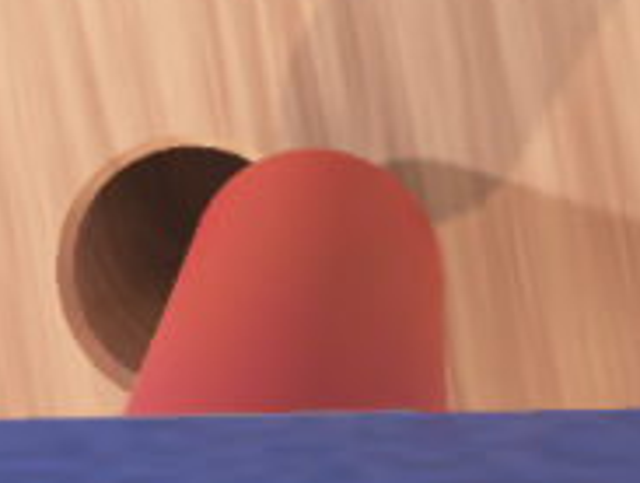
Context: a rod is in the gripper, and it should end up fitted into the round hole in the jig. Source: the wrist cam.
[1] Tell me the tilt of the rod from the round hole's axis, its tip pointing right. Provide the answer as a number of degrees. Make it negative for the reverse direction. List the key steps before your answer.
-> Tip at (316, 273)
30 mm back along its center line: (293, 401)
If it were straight, that would be at (309, 396)
The difference has a component of 14.2 px left
At about 13.7 px/mm, that's 14.2 / 13.7 = 1.0 mm
Its tail end leans asin(1.0 / 30) = 2° that way, so its tip points right
=> 2

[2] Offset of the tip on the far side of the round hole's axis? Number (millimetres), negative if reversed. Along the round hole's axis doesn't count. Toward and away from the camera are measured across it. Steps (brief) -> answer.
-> Tip at (316, 273), round hole at (193, 272)
Gap along the axis ≈ 7.7 mm
Pushed straight in, it lands at (317, 249)
Its miss has a component of 47.3 px to the near side
Scale that way ≈ 10.68 px/mm
Offset = 47.3 / 10.68 = 4.4 mm
=> -4.4
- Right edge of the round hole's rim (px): (315, 296)
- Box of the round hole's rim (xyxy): [70, 148, 317, 396]
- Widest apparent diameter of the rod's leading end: 256 px
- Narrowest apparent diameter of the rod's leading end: 244 px
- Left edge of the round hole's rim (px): (72, 248)
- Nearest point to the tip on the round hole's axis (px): (186, 298)
